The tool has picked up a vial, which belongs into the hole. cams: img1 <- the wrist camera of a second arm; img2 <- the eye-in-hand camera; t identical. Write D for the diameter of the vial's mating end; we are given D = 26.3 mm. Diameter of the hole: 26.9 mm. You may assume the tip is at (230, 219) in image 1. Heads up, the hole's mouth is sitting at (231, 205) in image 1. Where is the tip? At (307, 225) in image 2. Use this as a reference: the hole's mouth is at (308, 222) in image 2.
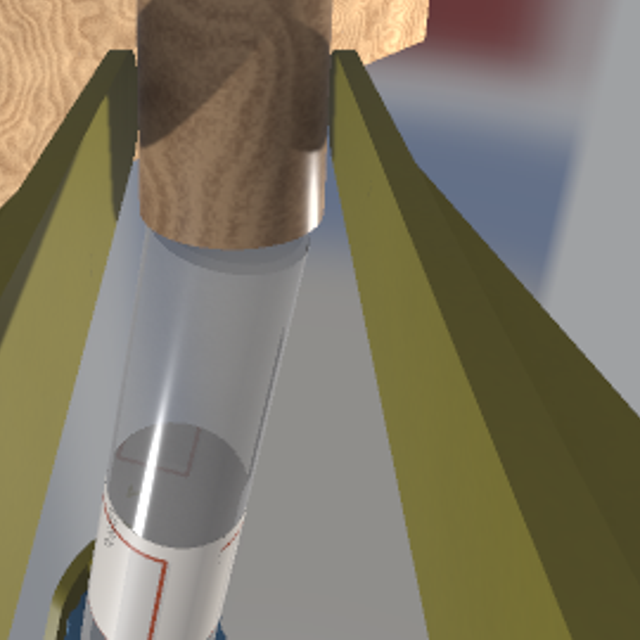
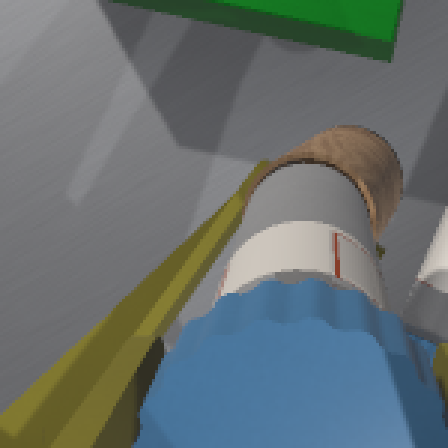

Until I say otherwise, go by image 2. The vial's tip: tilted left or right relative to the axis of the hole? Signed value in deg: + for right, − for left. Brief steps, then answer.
Tip at (307, 225)
50 mm back along its center line: (303, 294)
If it were straight, that would be at (245, 288)
The difference has a component of 57.0 px right
At about 6.04 px/mm, that's 57.0 / 6.04 = 9.4 mm
Its rear end leans asin(9.4 / 50) = 11° that way, so its tip points left
Final answer: -11

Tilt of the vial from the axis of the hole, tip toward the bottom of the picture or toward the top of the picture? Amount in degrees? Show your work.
Tip at (307, 225)
50 mm back along its center line: (303, 294)
If it were straight, that would be at (245, 288)
The difference has a component of 4.4 px toward the bottom of the picture
At about 5.97 px/mm, that's 4.4 / 5.97 = 0.7 mm
Its rear end leans asin(0.7 / 50) = 1° that way, so its tip points toward the top of the picture
Final answer: Up, 1°
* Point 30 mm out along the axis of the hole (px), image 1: (229, 371)
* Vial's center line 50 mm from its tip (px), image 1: (182, 457)
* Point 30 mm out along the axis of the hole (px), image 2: (276, 255)
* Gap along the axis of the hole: 2.3 mm
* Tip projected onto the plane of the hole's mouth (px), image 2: (309, 223)
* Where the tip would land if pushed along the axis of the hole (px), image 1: (230, 206)
